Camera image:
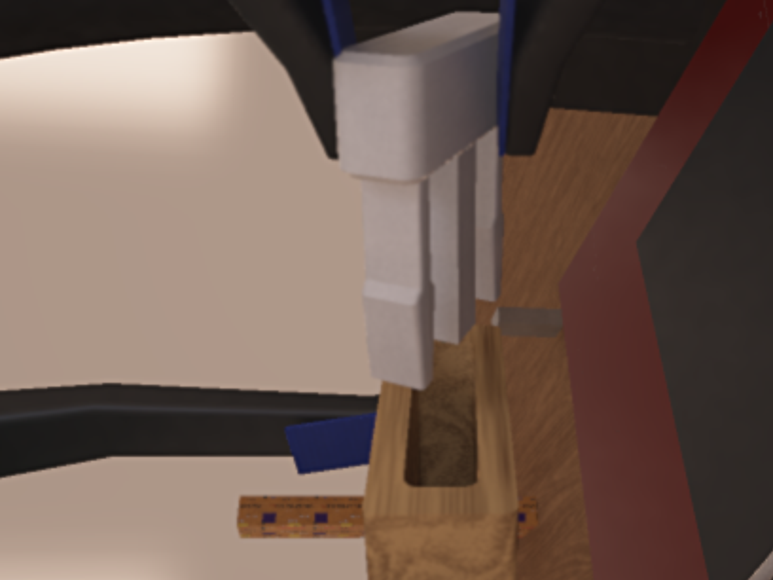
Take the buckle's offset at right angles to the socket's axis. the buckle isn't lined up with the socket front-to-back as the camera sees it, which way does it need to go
forward, toward the camera
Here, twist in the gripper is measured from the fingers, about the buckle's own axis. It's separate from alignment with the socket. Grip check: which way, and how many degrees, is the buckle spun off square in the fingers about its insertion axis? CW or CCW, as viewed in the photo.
CW 23°
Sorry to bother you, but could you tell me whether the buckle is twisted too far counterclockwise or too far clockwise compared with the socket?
Clockwise
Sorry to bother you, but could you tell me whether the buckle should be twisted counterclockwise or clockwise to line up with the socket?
Counterclockwise
